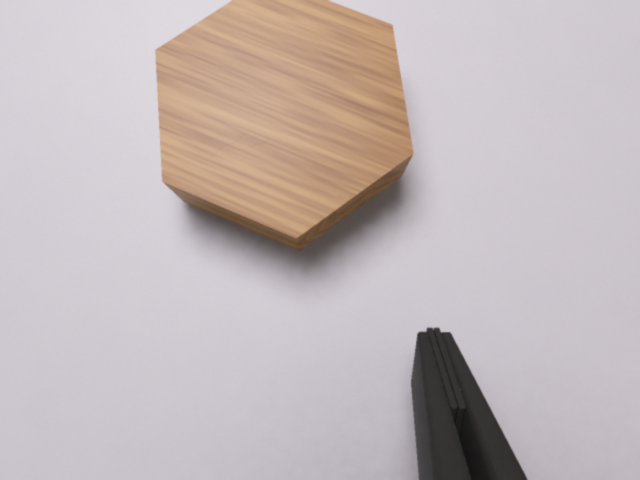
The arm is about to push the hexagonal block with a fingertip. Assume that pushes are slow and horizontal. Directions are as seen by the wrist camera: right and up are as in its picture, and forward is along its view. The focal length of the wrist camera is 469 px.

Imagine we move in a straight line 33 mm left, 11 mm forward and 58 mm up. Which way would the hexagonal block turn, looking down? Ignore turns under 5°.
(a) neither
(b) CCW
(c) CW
a

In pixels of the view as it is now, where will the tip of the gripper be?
[287, 112]

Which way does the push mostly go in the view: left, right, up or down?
up

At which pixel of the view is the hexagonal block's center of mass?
[284, 116]
